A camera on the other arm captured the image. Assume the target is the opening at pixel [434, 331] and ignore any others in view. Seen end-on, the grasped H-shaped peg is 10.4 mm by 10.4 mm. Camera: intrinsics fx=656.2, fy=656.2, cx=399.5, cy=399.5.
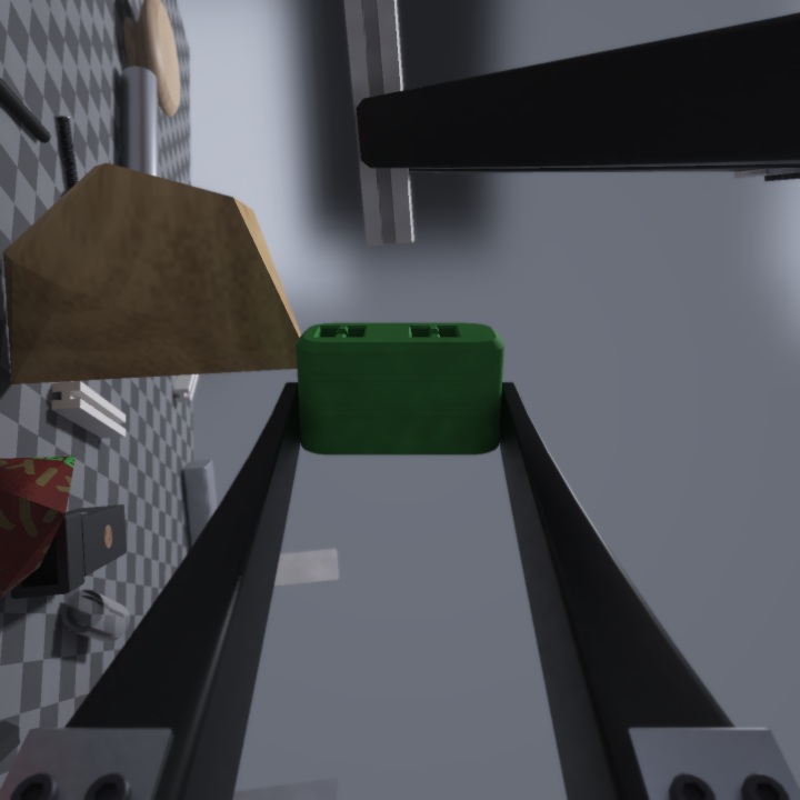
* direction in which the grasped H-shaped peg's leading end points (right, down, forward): [0.08, 0.96, 0.28]

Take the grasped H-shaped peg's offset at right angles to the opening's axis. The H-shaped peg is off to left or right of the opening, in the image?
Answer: Left

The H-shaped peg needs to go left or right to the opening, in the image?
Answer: Right
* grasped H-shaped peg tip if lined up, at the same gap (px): (435, 243)
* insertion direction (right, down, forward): [0.00, 0.94, 0.34]
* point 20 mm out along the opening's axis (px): (435, 247)

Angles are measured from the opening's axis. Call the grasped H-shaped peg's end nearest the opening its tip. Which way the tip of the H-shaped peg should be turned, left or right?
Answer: It should be turned to the left.
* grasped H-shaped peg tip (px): (391, 243)
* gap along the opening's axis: 20.8 mm
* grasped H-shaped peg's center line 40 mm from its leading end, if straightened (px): (390, 52)

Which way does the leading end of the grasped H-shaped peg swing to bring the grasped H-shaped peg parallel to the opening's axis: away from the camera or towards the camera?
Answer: away

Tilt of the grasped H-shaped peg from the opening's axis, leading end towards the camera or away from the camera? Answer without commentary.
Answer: towards
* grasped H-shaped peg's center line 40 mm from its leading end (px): (375, 55)
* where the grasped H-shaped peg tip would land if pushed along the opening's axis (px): (391, 329)
